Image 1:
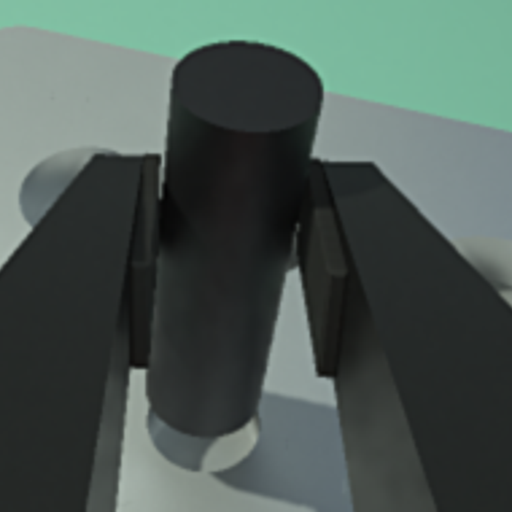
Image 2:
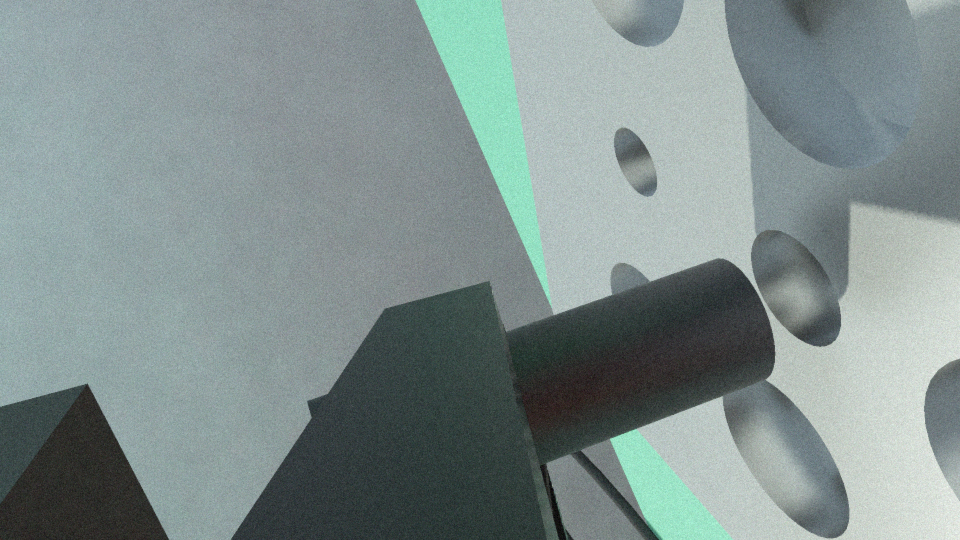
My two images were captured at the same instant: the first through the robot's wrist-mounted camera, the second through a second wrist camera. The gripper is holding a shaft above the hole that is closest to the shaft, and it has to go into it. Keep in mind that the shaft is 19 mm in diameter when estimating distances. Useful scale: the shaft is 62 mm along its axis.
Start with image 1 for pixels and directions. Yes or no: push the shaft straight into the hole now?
No. Tilt the shaft's rear end 6 degrees left and 6 degrees to the near side, pivoting on its tip. Then push it straight in.
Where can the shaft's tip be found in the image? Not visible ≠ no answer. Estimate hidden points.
(202,388)
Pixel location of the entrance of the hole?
(203,420)
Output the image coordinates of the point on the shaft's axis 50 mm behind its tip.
(236,158)
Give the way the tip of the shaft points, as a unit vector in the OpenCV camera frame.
[-0.02, 0.74, 0.67]
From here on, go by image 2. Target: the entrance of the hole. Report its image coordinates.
(793,288)
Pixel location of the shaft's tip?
(737,319)
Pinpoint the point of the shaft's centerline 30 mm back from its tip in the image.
(550,387)
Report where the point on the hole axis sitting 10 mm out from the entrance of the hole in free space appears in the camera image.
(739,317)
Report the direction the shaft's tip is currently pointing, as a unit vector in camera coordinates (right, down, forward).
[0.93, -0.31, 0.19]
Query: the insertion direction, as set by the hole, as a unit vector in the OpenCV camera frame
[0.87, -0.42, 0.24]
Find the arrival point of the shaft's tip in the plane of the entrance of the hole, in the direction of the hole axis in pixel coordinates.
(794,288)
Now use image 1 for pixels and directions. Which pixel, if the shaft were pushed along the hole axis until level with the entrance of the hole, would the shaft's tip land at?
(203,421)
